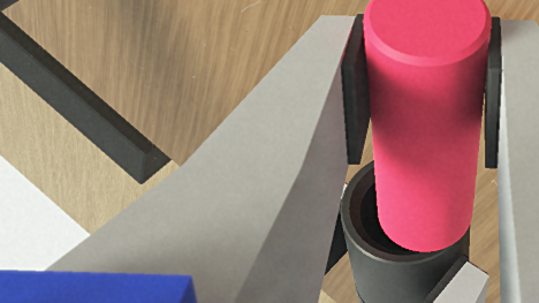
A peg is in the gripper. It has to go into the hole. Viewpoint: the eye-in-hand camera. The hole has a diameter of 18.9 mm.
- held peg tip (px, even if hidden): (425, 211)
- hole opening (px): (405, 204)
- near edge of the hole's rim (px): (408, 245)
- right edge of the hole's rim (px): (451, 200)
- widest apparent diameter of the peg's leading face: 85 px
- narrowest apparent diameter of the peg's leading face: 73 px
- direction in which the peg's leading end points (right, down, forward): [-0.03, 0.65, 0.76]
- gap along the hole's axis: 3.1 mm
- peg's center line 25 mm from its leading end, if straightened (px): (421, 137)
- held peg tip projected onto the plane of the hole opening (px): (425, 219)
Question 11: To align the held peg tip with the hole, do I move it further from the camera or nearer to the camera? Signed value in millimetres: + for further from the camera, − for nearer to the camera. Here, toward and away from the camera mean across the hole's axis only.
3.9
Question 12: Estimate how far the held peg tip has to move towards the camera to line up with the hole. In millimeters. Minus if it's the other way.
-3.9
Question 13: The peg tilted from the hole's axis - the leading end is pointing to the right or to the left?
left
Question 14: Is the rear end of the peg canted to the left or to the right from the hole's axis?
right
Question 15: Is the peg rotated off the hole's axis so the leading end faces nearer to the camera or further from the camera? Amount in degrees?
1° nearer
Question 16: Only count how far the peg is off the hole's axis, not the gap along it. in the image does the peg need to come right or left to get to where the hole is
left
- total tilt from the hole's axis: 2°
